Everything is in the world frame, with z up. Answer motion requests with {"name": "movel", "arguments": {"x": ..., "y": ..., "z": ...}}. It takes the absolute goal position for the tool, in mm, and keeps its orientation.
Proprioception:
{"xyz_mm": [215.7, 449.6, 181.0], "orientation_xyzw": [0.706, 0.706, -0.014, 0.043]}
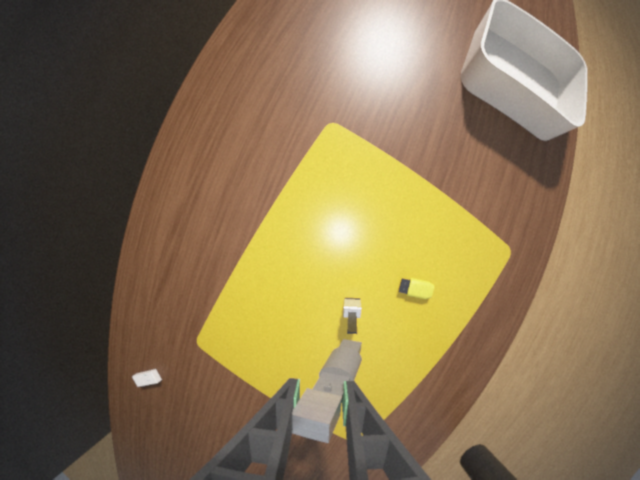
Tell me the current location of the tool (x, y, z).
[215.7, 449.6, 181.0]
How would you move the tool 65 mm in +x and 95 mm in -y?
{"name": "movel", "arguments": {"x": 280.7, "y": 354.6, "z": 181.0}}
